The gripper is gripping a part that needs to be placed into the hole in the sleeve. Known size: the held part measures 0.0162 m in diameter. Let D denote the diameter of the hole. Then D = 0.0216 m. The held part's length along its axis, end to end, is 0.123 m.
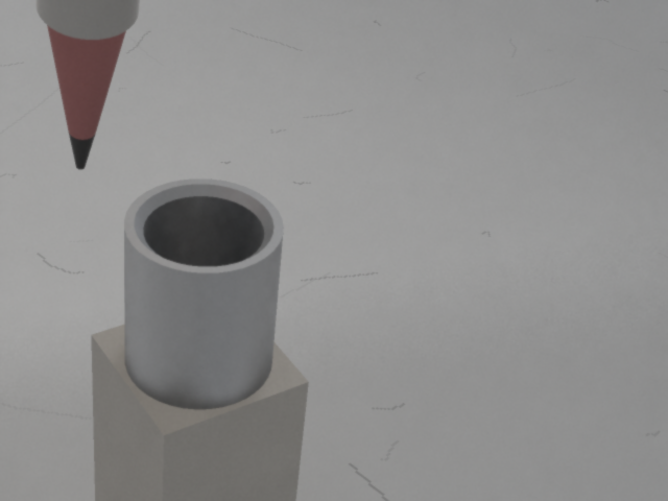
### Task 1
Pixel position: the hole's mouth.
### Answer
[204, 223]

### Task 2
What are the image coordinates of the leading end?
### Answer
[80, 166]

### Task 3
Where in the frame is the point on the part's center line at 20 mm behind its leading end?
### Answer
[84, 83]

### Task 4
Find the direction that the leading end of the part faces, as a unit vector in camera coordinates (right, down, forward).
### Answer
[-0.17, 0.66, 0.73]

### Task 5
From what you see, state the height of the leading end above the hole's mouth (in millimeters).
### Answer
5.1

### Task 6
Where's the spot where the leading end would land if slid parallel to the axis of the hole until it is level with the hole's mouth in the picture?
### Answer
[81, 189]

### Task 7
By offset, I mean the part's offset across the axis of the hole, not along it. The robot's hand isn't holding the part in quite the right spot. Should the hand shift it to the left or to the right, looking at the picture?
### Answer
It should shift it to the right.

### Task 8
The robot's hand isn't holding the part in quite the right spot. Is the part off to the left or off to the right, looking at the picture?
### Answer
It's off to the left.

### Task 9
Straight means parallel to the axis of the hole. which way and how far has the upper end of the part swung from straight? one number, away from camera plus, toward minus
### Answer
-11°

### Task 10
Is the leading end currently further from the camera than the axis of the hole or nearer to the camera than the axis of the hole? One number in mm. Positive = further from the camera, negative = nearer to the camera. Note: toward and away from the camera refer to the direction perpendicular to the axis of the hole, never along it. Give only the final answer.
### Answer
+10.1

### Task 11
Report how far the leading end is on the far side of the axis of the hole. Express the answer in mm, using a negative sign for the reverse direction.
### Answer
+10.1
